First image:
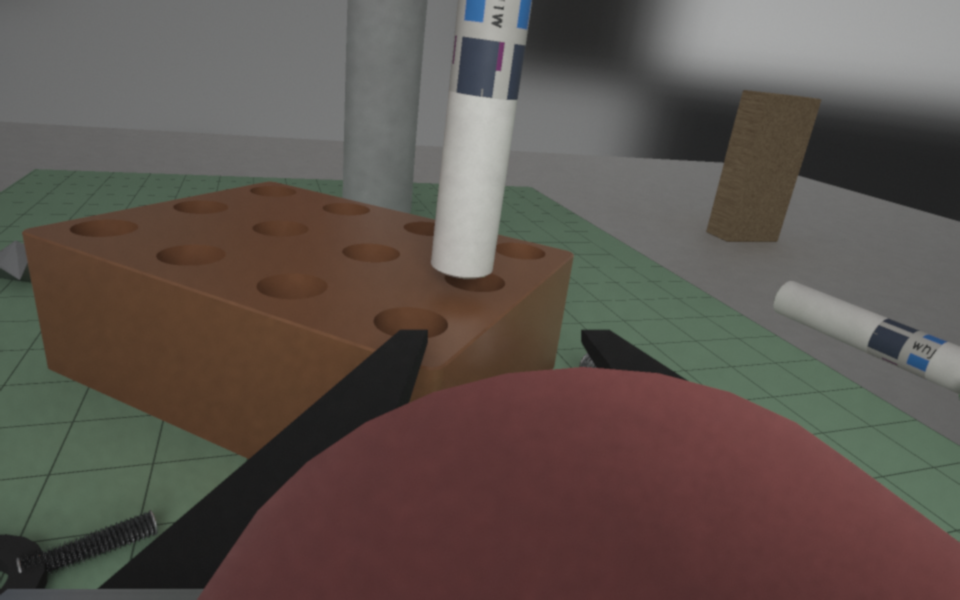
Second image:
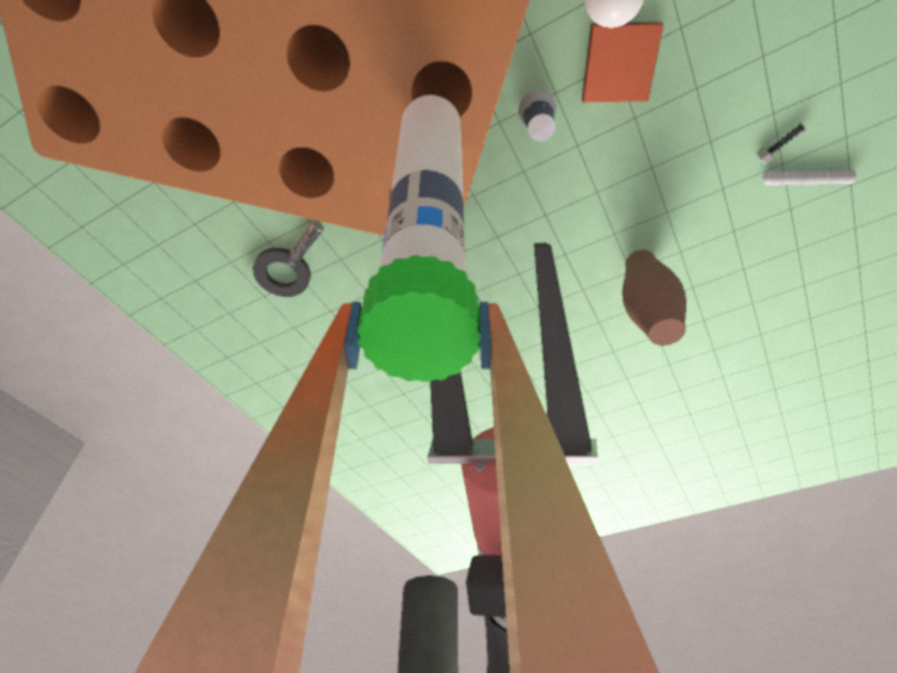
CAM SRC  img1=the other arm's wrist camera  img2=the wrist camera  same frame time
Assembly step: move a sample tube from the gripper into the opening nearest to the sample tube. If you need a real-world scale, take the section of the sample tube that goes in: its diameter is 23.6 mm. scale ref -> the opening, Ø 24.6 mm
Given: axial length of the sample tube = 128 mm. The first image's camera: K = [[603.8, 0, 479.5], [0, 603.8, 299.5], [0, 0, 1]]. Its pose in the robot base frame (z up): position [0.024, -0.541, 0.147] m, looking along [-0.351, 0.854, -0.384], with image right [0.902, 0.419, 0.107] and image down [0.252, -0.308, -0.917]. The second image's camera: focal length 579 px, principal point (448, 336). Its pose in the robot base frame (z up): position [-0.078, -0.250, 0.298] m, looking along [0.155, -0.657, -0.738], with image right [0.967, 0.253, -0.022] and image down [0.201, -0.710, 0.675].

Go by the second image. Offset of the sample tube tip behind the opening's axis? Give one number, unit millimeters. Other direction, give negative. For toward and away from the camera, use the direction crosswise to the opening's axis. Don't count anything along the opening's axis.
+10.0
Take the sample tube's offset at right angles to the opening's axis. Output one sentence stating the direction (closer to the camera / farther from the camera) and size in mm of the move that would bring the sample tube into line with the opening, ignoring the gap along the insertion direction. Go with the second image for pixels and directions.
Move it 10.0 mm closer to the camera.
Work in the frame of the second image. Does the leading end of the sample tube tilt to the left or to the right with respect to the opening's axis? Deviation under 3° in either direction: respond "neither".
neither
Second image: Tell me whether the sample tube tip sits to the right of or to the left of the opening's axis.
Left
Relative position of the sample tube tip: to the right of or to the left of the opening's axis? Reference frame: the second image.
Left
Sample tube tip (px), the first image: (461, 268)
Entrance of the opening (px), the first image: (474, 280)
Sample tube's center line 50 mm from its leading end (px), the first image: (478, 134)
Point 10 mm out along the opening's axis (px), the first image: (477, 256)
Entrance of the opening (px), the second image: (441, 93)
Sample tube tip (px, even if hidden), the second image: (431, 124)
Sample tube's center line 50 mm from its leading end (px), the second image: (427, 184)
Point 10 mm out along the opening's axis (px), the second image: (441, 102)
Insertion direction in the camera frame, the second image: [0.02, -0.67, 0.74]
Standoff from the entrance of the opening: 7.7 mm
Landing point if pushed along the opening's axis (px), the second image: (431, 116)
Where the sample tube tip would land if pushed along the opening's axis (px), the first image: (459, 286)
